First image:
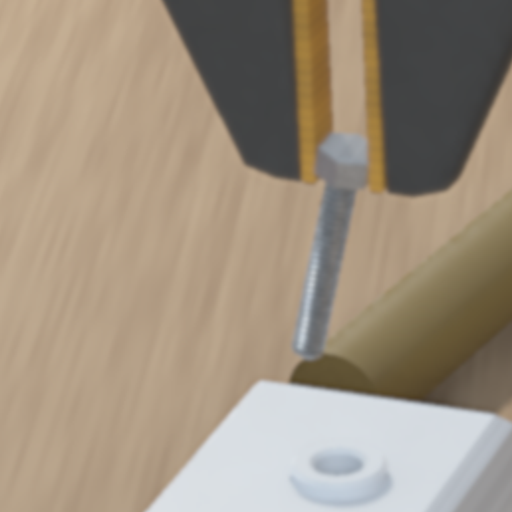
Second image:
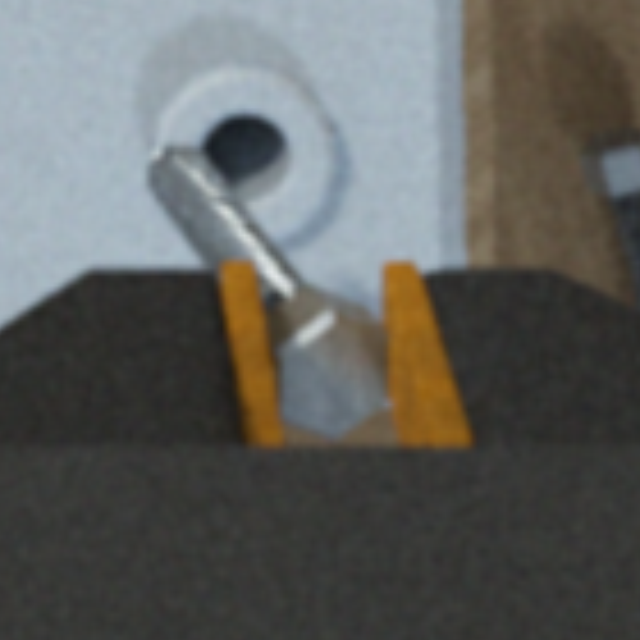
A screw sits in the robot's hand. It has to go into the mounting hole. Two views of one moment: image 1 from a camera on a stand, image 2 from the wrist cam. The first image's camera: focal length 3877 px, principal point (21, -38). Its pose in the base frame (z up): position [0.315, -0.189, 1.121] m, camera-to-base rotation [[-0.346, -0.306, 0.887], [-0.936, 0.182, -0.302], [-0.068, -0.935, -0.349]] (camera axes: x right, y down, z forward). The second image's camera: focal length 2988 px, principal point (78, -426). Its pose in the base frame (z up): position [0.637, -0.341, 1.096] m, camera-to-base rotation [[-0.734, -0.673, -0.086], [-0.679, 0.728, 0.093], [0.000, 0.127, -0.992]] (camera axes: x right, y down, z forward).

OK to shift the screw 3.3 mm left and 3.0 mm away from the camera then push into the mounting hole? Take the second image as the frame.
No. That move goes the wrong way. Swing the screw's rear end 13.8° left and 4.8° toward the camera, pivoting on its tip. Shift the screw 3.3 mm right and 3.0 mm away from the camera. Then slide it straight in.
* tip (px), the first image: (307, 350)
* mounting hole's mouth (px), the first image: (338, 461)
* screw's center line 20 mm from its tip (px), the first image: (345, 162)
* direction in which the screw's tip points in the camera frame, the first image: [-0.13, 0.86, 0.49]
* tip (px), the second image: (175, 172)
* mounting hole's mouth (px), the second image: (245, 160)
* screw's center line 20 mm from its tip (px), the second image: (320, 360)
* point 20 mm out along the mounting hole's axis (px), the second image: (272, 315)
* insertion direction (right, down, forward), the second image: [0.00, -0.13, 0.99]
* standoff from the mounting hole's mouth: 9.3 mm
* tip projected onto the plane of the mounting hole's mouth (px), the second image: (169, 109)
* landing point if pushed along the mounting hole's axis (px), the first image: (311, 442)
